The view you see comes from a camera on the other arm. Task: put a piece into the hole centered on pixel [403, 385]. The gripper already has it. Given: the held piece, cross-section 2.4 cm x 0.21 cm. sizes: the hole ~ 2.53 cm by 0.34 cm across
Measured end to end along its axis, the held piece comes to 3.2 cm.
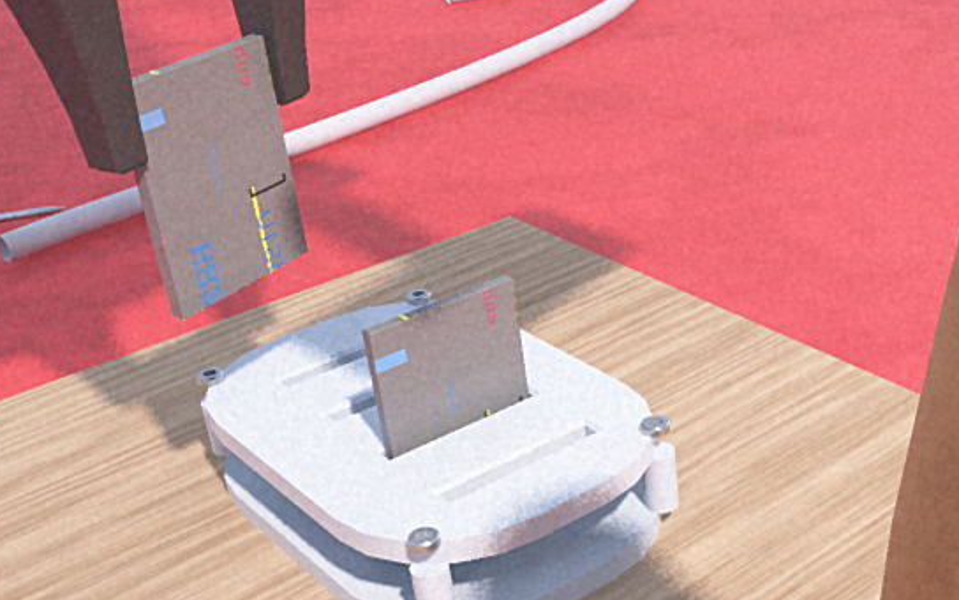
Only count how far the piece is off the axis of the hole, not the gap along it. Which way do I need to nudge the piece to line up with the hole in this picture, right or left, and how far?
Right, 19.5 mm
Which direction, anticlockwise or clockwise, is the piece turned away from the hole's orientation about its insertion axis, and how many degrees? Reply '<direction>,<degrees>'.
anticlockwise,18.8
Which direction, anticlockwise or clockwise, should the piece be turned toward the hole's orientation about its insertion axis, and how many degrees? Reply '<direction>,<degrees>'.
clockwise,18.8
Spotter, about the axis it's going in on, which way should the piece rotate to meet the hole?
Clockwise
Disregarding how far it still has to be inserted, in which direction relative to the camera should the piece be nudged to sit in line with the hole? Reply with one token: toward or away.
away
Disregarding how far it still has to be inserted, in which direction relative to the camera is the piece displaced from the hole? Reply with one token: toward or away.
toward
